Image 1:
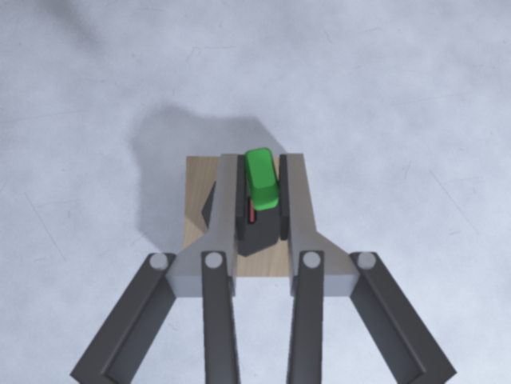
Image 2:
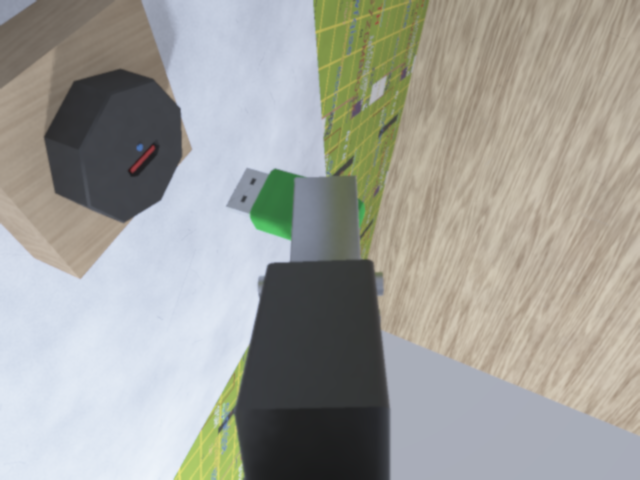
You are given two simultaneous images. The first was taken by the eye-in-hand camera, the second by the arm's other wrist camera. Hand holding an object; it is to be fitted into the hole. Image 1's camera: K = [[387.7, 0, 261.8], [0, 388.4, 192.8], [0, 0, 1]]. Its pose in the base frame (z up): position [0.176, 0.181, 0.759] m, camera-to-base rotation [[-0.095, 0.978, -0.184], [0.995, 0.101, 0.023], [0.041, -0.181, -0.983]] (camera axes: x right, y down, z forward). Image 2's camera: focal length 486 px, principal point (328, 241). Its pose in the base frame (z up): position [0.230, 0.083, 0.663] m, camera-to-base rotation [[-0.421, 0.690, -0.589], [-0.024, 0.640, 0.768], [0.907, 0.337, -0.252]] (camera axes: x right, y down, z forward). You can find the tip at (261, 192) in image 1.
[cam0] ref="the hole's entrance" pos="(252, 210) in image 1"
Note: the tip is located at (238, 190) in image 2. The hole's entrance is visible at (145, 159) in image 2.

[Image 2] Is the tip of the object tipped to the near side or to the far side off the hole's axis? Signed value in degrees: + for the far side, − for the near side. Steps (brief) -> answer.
If it were straight, the object would be seen about 63° from end-on
It's seen about 62° from end-on
Its tail end leans 63 - 62 = 1° to the near side, so its tip points to the far side
Answer: 1

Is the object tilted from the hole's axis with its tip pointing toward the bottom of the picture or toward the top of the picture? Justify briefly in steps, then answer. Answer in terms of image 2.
Tip at (238, 190)
10 mm back along its center line: (267, 199)
If it were straight, that would be at (267, 200)
The difference has a component of 1.6 px toward the top of the picture
At about 3.42 px/mm, that's 1.6 / 3.42 = 0.5 mm
Its tail end leans asin(0.5 / 10) = 3° that way, so its tip points toward the bottom of the picture
Answer: down

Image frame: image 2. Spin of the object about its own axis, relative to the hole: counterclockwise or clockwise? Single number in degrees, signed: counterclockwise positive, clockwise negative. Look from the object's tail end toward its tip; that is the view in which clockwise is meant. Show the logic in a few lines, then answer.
Across its tip, its midline runs from (227, 210) to (248, 171)
Matched to the hole, that would run from (226, 207) to (249, 174)
So it's rolled about 11° counterclockwise
Answer: 11

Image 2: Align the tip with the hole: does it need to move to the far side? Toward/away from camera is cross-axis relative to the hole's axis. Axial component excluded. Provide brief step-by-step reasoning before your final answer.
Tip at (238, 190), hole at (145, 159)
Gap along the axis ≈ 30.0 mm
Pushed straight in, it lands at (155, 160)
Its miss has a component of 10.4 px to the far side
Scale that way ≈ 2.08 px/mm
Offset = 10.4 / 2.08 = 5.0 mm
Answer: no
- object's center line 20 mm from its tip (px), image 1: (261, 181)
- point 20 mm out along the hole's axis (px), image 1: (252, 204)
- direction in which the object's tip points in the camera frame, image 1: [0.00, 0.21, 0.98]
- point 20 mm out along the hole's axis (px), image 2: (200, 179)
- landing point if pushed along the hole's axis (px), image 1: (259, 203)

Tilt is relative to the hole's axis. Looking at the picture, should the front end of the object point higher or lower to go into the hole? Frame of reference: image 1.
higher

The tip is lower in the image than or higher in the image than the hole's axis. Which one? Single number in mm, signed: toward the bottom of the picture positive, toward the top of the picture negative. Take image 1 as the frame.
-3.5

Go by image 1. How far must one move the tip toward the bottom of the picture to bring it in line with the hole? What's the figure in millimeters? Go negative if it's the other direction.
3.5
